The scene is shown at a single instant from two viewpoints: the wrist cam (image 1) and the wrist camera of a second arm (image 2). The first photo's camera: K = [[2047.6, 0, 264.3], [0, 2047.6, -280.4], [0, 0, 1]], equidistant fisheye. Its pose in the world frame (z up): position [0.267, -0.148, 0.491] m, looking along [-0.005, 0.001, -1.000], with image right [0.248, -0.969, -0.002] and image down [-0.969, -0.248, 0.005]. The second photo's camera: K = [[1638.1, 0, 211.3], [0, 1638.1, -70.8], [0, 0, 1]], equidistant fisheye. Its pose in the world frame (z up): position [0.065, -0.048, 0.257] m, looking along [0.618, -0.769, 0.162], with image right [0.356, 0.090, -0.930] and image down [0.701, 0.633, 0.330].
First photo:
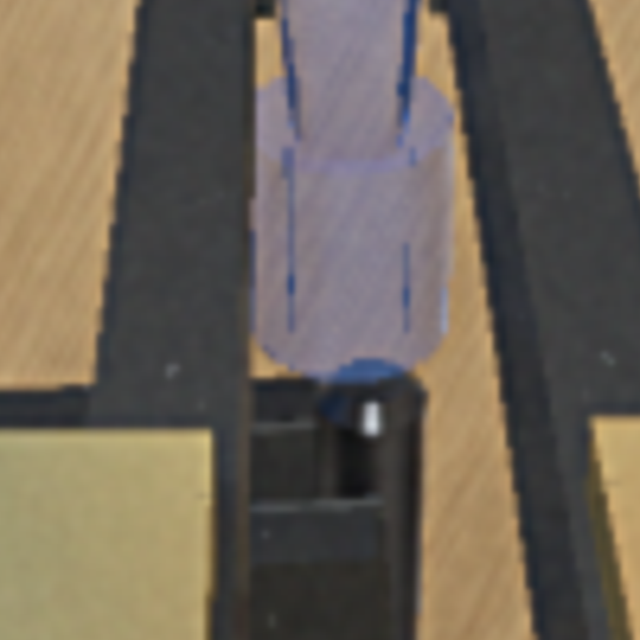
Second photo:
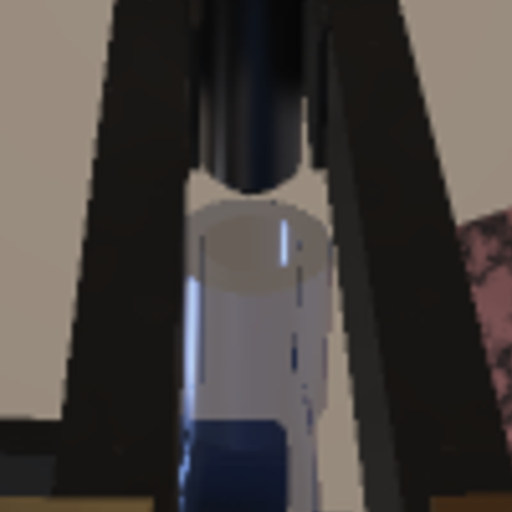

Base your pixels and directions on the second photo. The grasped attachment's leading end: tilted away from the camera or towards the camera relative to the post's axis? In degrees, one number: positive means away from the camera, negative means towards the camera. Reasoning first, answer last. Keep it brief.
Leading end at [251, 242]
30 mm back along its center line: [247, 430]
If it were straight, that would be at [248, 430]
The difference has a component of 0.6 px towards the camera
At about 5.17 px/mm, that's 0.6 / 5.17 = 0.1 mm
Its rear end leans asin(0.1 / 30) = 0° that way
Answer: 0
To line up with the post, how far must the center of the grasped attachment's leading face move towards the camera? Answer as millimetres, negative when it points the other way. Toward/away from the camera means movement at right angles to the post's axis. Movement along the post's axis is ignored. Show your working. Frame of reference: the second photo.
The second photo: leading end at [251, 242], post at [251, 176]
The first photo: leading end at [349, 320], post at [372, 380]
Let g be the gap along the axis, d the offset away from the second photo's camera, and s the offset to the right in the second photo
s ≈ 0.1 mm
In the second photo it looks 7.8 mm out along the axis: 0.83 g - 0.55 d = 7.8
In the first photo it looks -2.2 mm across the axis (right is positive): 1.0 d - 0.07 s = -2.2
Solving: g = 7.9 mm, d = -2.2 mm
Answer: -2.2
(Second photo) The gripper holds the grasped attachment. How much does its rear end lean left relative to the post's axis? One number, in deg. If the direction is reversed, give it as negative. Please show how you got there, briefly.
Leading end at [251, 242]
30 mm back along its center line: [247, 430]
If it were straight, that would be at [248, 430]
The difference has a component of 0.9 px left
At about 7.81 px/mm, that's 0.9 / 7.81 = 0.1 mm
Its rear end leans asin(0.1 / 30) = 0° that way
Answer: 0
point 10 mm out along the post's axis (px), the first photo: [372, 303]
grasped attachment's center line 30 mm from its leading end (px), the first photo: [347, 65]
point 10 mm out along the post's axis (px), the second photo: [250, 246]
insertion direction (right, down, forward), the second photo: [0.00, -0.91, -0.42]
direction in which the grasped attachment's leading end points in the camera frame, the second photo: [0.00, -0.91, -0.42]
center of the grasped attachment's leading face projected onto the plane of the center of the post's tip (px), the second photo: [252, 187]
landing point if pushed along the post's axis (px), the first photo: [349, 381]
